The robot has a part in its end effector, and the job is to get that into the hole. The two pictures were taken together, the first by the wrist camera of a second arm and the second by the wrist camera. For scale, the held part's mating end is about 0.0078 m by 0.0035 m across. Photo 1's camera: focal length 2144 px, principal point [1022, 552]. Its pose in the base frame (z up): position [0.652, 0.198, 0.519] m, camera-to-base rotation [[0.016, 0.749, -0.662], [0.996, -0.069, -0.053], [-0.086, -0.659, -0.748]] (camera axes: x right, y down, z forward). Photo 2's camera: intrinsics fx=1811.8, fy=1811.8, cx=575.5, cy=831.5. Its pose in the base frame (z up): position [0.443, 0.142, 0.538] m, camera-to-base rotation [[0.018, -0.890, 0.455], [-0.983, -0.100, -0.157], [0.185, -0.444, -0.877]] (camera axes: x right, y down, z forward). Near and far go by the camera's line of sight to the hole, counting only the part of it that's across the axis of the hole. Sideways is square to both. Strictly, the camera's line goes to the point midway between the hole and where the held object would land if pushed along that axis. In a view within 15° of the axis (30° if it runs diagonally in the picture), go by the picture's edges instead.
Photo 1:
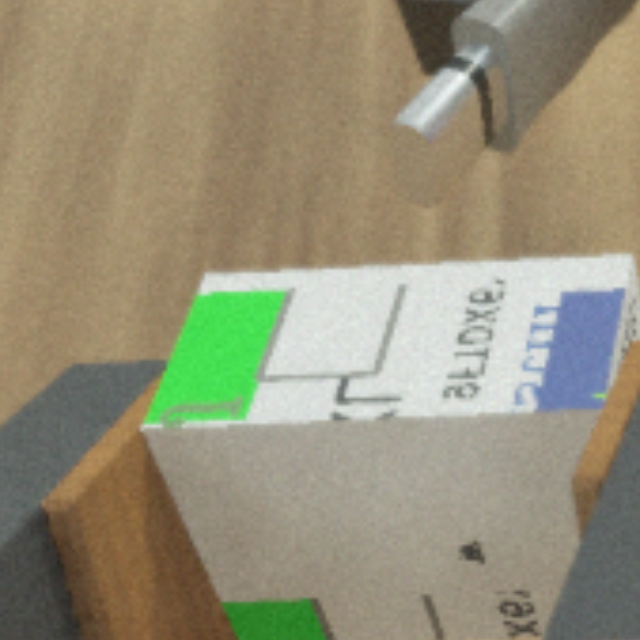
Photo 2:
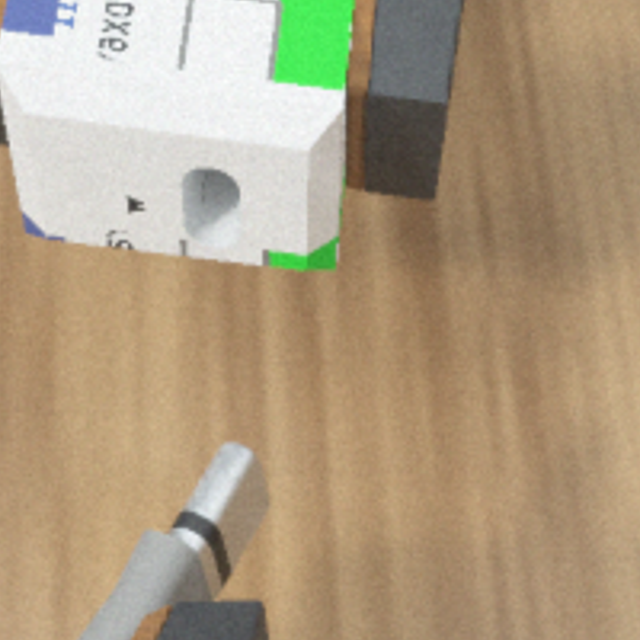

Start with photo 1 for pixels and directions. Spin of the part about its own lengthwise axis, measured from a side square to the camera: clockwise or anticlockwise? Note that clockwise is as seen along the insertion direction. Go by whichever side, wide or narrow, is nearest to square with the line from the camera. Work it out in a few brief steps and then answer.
Across its leading end, its midline runs from [391, 159] to [435, 173]
Square to the camera, that would run from [394, 149] to [432, 183]
So it's rolled about 36° clockwise
So: Clockwise
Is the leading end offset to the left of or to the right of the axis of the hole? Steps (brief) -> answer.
Leading end at [413, 166], hole at [417, 370]
Gap along the axis ≈ 24.1 mm
Pushed straight in, it lands at [342, 386]
Its miss has a component of 67.1 px to the left
Scale that way ≈ 16.41 px/mm
Offset = 67.1 / 16.41 = 4.1 mm
So: Left
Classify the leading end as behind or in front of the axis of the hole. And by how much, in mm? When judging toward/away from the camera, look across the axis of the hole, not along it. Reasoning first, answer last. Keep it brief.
Photo 1: leading end at [413, 166], hole at [417, 370]
Photo 2: leading end at [246, 476], hole at [211, 208]
Let g be the gap along the axis, d the offset away from photo 1's camera, and s the offset to the right in photo 1
s ≈ -4.1 mm
In photo 1 it looks 14.0 mm out along the axis: 0.68 g - 0.74 d - 0.02 s = 14.0
In photo 2 it looks 18.3 mm out along the axis: 0.75 g + 0.55 d + 0.37 s = 18.3
Solving: g = 24.0 mm, d = 3.3 mm
So: 3.3 mm behind
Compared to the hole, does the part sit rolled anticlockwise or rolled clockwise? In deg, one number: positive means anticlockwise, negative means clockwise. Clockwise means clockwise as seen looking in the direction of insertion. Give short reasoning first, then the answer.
Across its leading end, its midline runs from [391, 159] to [435, 173]
Matched to the hole, that would run from [392, 162] to [434, 170]
So it's rolled about 9° anticlockwise
So: 9
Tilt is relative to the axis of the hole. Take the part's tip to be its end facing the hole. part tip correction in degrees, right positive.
17
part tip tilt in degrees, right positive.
-17
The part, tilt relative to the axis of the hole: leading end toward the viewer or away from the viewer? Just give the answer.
Away
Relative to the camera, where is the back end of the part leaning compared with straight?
Toward the camera
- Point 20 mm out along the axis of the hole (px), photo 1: [470, 184]
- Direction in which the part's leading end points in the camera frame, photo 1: [-0.33, 0.69, -0.65]
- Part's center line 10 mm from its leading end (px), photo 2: [185, 578]
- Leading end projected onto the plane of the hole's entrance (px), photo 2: [276, 225]
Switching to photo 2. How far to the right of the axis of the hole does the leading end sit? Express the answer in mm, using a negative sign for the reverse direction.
5.2
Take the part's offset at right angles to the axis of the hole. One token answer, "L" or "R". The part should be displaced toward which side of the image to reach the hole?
L
